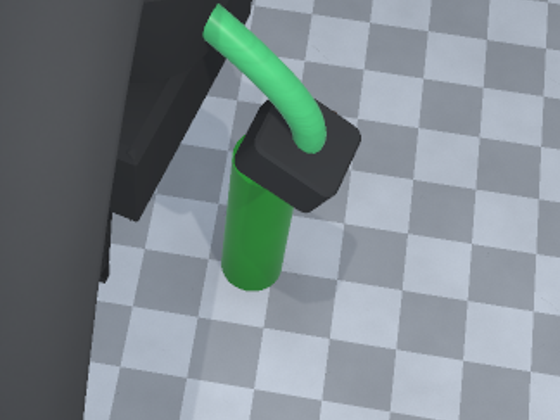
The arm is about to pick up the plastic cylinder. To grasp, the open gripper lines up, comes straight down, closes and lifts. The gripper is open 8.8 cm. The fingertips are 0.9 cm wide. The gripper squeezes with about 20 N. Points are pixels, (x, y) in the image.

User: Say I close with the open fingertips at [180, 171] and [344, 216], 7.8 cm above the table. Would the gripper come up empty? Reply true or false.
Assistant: false
